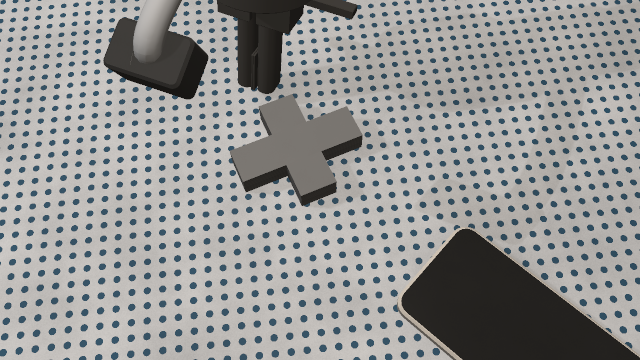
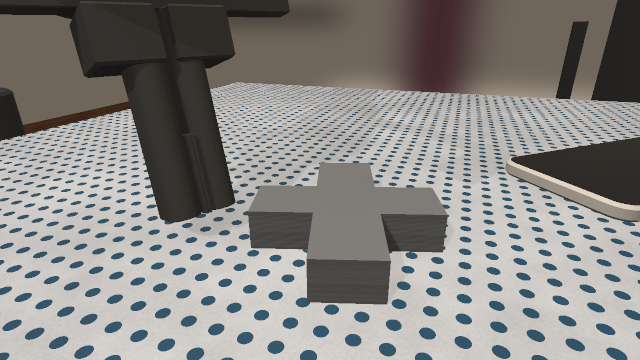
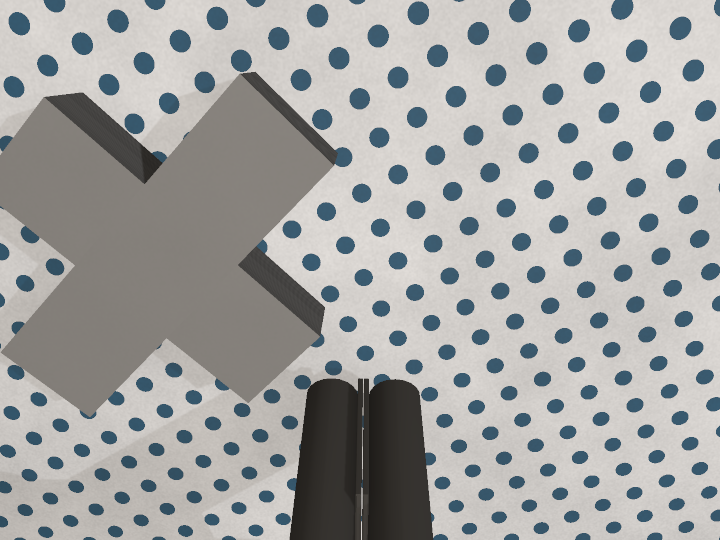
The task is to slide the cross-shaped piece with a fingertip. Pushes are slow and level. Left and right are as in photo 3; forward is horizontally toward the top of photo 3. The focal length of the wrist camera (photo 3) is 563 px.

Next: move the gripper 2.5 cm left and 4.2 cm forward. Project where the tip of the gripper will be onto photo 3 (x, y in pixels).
[253, 248]

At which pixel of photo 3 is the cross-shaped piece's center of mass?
[168, 253]

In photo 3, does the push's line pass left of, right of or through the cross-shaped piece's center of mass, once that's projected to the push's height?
Right of it

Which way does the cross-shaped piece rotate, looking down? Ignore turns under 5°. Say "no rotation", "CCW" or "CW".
CCW

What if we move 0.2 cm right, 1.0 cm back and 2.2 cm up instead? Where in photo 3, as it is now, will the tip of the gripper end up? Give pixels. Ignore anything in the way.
[373, 506]
